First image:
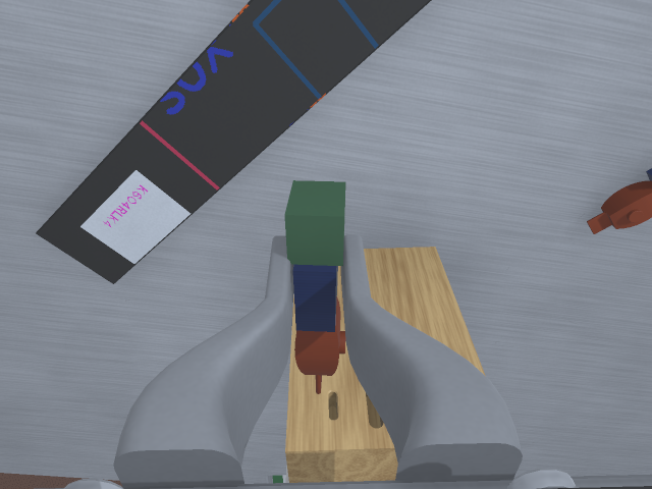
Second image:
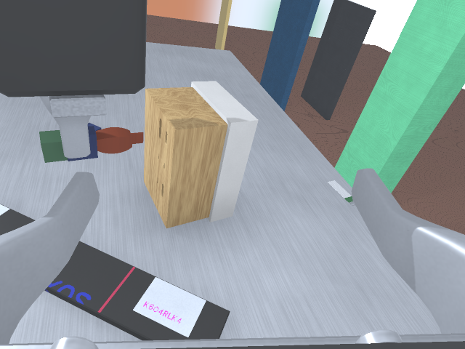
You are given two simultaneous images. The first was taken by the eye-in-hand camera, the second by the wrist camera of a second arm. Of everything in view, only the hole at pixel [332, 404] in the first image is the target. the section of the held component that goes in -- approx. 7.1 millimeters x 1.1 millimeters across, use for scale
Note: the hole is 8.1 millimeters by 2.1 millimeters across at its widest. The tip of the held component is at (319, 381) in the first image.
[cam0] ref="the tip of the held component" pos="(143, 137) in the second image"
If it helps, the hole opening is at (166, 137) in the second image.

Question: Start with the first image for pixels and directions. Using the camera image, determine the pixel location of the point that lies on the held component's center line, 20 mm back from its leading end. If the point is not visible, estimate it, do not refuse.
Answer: (318, 317)
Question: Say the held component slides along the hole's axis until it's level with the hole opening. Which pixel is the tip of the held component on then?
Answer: (320, 419)
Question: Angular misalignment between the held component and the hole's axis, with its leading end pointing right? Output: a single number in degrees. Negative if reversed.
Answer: -1.2
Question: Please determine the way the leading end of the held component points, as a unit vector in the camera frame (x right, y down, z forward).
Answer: [0.00, 0.82, 0.57]
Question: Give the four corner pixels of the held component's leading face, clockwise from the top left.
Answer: (317, 368), (322, 369), (320, 394), (315, 394)
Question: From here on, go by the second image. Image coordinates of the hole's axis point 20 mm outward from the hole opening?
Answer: (131, 141)
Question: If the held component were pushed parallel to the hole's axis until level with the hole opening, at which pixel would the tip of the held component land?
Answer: (168, 134)
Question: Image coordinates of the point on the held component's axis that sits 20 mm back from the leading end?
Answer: (104, 141)
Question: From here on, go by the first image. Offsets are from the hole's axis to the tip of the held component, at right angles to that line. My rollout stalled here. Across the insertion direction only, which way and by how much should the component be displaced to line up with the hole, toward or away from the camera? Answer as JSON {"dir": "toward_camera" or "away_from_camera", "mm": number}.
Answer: {"dir": "away_from_camera", "mm": 4.0}
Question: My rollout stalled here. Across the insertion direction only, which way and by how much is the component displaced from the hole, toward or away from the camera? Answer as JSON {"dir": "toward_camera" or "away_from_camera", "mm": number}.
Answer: {"dir": "toward_camera", "mm": 4.0}
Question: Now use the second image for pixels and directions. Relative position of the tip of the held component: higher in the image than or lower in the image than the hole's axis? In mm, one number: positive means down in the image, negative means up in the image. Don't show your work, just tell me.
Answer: -1.6
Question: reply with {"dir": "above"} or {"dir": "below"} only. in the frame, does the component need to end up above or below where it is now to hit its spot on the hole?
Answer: {"dir": "below"}
